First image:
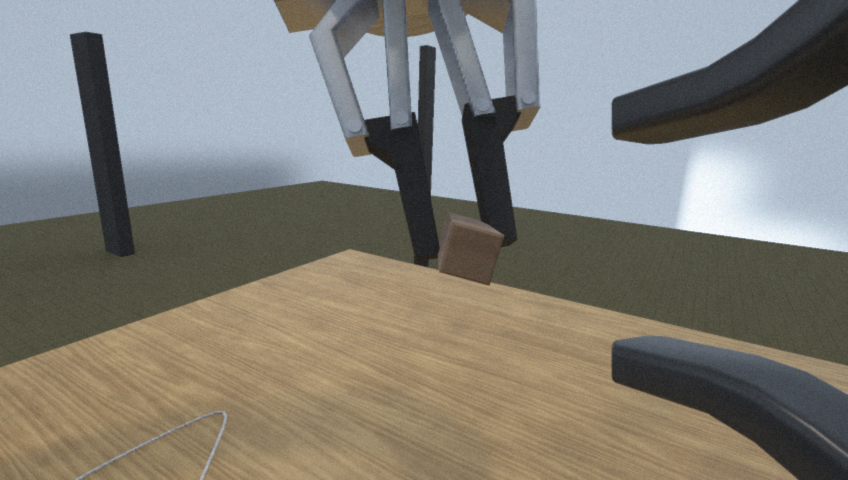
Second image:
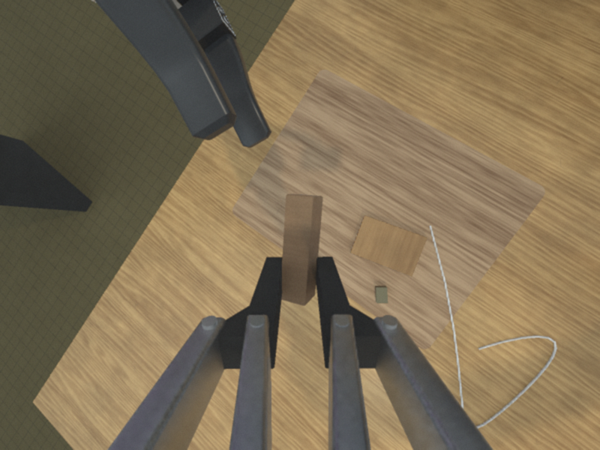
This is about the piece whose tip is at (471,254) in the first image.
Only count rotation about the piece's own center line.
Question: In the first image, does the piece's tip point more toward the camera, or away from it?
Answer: Toward

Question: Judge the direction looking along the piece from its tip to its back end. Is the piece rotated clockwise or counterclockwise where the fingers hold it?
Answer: Clockwise

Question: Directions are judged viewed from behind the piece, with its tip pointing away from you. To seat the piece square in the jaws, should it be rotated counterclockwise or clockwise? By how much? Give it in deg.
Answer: 24.5° clockwise
